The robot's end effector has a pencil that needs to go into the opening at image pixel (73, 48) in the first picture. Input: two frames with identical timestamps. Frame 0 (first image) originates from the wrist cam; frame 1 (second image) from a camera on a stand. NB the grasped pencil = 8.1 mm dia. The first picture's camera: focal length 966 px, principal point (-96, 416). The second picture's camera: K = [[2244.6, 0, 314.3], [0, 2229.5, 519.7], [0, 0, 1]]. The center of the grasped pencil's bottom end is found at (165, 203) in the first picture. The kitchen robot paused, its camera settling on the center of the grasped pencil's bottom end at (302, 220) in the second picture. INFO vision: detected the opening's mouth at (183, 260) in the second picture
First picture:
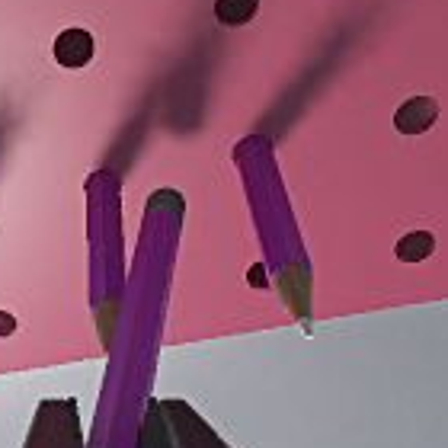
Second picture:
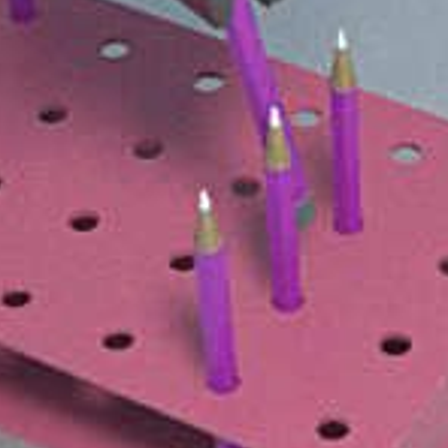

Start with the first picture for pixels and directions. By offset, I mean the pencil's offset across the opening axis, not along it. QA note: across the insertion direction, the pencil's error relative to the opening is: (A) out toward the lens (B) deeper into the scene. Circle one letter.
B

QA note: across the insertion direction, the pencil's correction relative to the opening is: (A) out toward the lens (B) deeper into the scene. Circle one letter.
A
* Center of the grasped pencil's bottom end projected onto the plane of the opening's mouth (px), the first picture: (160, 164)
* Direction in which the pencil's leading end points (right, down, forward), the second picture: [0.21, 0.55, 0.81]
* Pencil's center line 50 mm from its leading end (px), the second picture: (259, 84)
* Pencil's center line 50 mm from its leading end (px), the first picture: (139, 330)

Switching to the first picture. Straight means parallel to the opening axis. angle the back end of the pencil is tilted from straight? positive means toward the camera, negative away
+6°

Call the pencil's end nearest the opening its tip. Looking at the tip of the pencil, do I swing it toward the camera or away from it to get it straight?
Toward

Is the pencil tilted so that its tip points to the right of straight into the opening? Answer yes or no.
yes
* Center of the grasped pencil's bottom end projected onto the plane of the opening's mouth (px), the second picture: (305, 267)
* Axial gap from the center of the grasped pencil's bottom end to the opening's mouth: 17.5 mm
